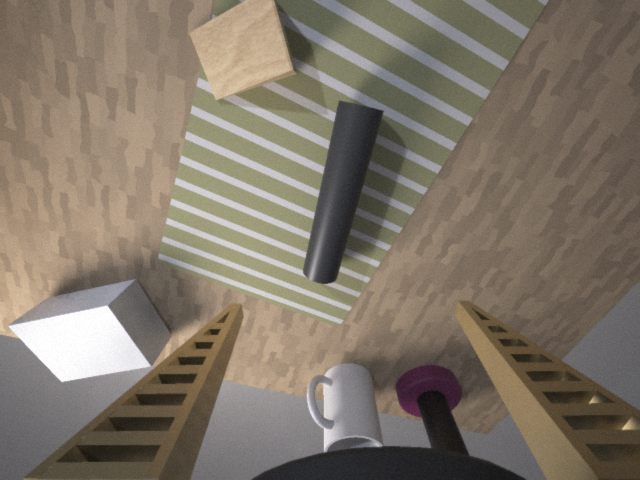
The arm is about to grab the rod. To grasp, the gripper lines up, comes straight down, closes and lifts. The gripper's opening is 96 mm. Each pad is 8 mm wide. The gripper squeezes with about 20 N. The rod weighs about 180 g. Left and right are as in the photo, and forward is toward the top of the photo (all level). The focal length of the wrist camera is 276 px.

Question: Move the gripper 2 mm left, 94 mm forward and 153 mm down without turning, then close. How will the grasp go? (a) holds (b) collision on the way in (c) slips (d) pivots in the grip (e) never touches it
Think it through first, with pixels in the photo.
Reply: Open fingertips: (275, 89) and (396, 86)
Their height above the table: 24 mm
Way in: clear.
Between the pads: nothing. They close 5 mm to the side of it.
Answer: e

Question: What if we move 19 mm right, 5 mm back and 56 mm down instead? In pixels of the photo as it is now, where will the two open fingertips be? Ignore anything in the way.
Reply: (295, 259) and (445, 256)

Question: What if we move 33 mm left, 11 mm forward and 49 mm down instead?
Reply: (206, 240) and (368, 237)
